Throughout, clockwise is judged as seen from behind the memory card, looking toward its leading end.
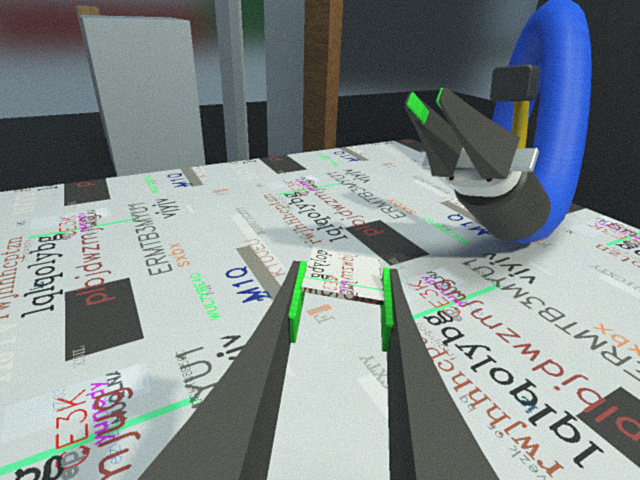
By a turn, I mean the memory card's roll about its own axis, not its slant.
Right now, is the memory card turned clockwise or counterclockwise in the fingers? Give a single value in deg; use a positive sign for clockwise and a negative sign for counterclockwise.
5
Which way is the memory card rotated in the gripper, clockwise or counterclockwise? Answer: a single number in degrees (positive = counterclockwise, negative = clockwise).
-5
